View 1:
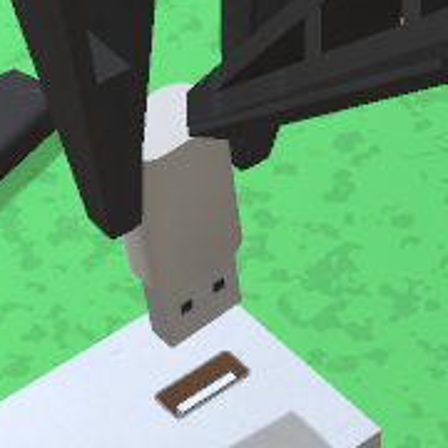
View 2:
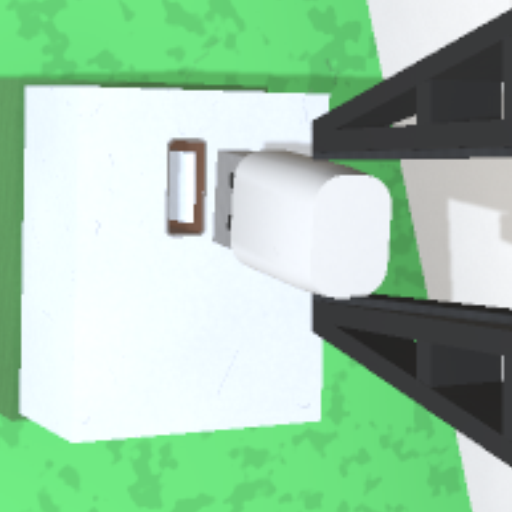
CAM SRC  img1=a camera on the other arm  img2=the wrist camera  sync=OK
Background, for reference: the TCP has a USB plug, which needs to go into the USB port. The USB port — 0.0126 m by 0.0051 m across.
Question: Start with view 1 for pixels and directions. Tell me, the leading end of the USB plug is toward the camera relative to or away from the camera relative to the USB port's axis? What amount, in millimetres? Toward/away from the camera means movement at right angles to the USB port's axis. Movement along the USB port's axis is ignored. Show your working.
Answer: View 1: tip at (197, 316), USB port at (202, 384)
View 2: tip at (230, 195), USB port at (186, 187)
Let g be the gap along the axis, d the offset away from view 1's camera, and s the offset to the right in view 1
s ≈ -0.2 mm
In view 1 it looks 8.9 mm out along the axis: 0.65 g + 0.76 d = 8.9
In view 2 it looks 5.7 mm out along the axis: 0.41 g - 0.8 d + 0.44 s = 5.7
Solving: g = 13.9 mm, d = -0.1 mm
Answer: toward, 0.1 mm

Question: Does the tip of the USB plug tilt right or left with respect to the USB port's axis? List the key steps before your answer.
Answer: Tip at (197, 316)
30 mm back along its center line: (166, 147)
If it were straight, that would be at (187, 145)
The difference has a component of 21.4 px left
At about 8.43 px/mm, that's 21.4 / 8.43 = 2.5 mm
Its rear end leans asin(2.5 / 30) = 5° that way, so its tip points right
Answer: right
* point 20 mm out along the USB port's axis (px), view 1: (197, 283)
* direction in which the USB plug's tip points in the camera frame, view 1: [0.10, 0.62, 0.77]
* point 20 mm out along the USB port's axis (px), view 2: (252, 197)
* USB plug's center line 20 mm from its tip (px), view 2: (296, 218)
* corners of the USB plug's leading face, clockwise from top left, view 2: (216, 149), (249, 149), (244, 241), (211, 242)
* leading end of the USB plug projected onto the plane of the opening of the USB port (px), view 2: (186, 189)
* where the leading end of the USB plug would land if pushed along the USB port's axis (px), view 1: (201, 384)
